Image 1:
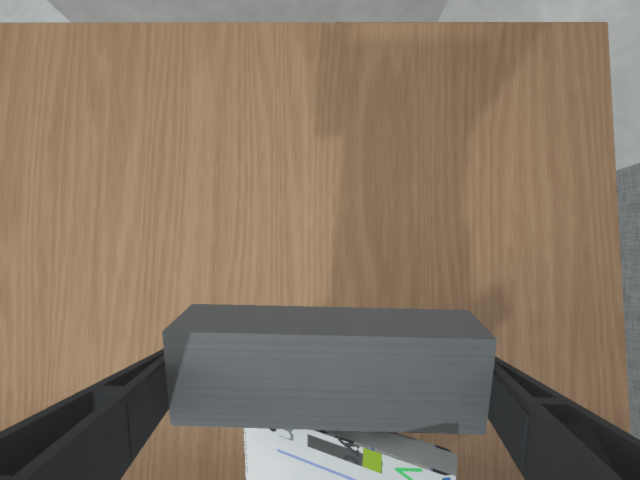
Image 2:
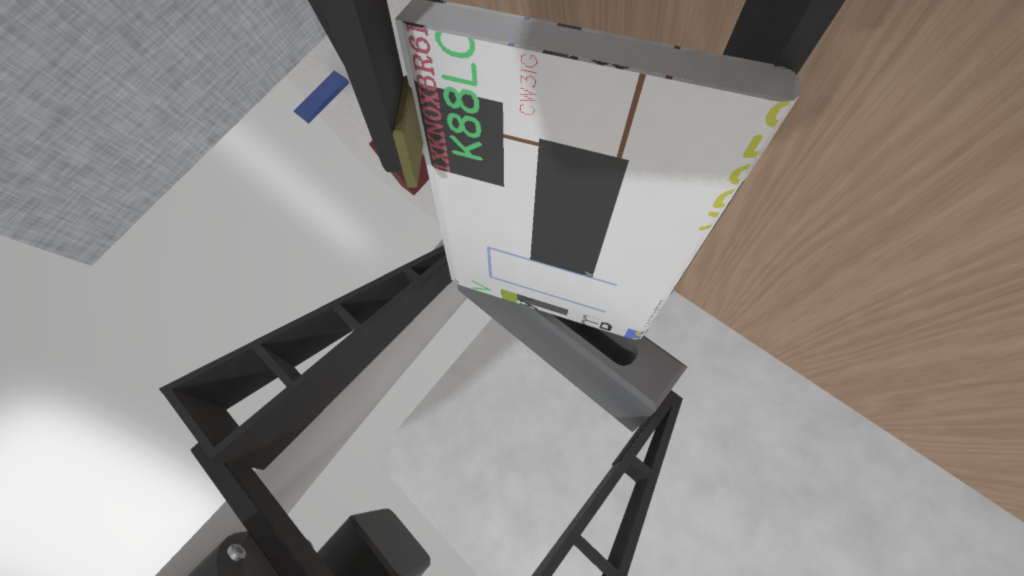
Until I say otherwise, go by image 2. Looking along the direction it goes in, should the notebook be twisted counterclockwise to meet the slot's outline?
No.

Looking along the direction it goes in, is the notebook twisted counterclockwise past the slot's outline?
Yes.

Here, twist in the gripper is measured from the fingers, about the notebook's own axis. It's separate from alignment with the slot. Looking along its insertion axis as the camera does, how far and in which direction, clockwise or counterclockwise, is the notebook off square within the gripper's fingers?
It's 20° clockwise off square in the fingers.

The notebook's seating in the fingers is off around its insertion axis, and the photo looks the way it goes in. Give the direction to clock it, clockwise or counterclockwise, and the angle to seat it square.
counterclockwise, 20°

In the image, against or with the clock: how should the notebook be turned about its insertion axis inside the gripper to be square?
against the clock

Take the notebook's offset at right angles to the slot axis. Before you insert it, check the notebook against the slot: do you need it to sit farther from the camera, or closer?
Farther

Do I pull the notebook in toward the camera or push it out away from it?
Push it out away from the camera, 2 mm.

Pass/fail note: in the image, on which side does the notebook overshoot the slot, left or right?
Left

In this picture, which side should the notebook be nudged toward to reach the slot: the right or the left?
It should be nudged toward the right.

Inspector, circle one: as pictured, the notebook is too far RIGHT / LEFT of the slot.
Left
